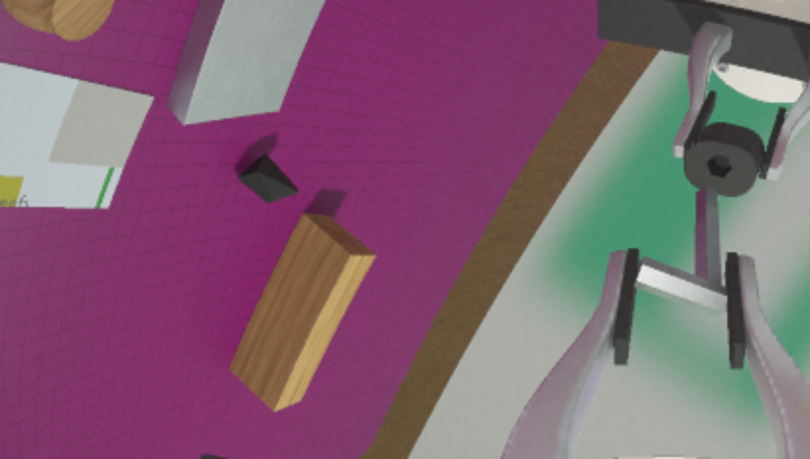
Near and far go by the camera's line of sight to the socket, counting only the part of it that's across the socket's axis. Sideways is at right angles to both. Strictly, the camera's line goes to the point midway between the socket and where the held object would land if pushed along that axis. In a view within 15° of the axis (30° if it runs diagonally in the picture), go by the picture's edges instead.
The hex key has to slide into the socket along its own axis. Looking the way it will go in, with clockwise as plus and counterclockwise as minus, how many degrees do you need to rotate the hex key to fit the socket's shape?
-16.1°

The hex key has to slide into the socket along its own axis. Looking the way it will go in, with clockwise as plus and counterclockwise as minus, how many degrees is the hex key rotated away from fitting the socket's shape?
+16.1°

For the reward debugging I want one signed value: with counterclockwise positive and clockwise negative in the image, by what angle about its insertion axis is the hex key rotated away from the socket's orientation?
-16.1°

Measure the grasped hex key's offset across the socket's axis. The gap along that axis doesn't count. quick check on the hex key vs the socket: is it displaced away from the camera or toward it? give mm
away from the camera, 3 mm

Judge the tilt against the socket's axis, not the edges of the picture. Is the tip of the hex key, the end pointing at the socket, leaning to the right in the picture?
No

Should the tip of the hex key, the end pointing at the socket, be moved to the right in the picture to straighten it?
Yes

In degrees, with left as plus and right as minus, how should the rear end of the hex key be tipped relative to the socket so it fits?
+12.8°
